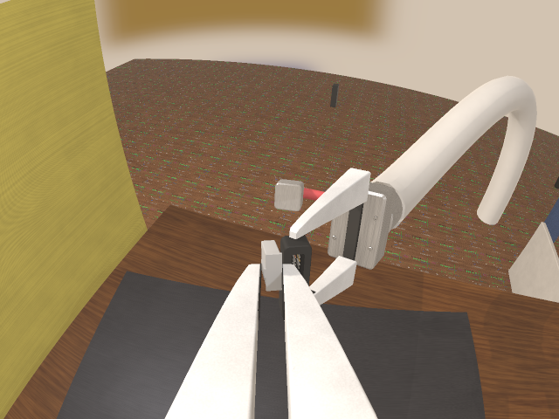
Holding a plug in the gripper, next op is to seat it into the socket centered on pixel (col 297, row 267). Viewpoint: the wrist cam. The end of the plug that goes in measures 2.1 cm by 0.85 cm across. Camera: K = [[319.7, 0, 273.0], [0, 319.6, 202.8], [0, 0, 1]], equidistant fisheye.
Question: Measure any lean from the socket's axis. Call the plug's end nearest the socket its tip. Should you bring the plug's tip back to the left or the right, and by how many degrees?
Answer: The right, 2.9°
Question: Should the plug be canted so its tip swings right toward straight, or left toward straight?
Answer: Right
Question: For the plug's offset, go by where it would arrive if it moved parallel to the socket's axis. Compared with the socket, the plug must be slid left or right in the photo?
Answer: Right
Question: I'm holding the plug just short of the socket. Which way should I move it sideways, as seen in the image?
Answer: Right.
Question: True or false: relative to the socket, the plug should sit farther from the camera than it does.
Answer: True
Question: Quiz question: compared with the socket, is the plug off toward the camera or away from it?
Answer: Toward it
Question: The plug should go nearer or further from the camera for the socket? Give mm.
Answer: Further, 24.1 mm.
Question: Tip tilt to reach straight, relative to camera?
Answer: 7.2° toward the camera.
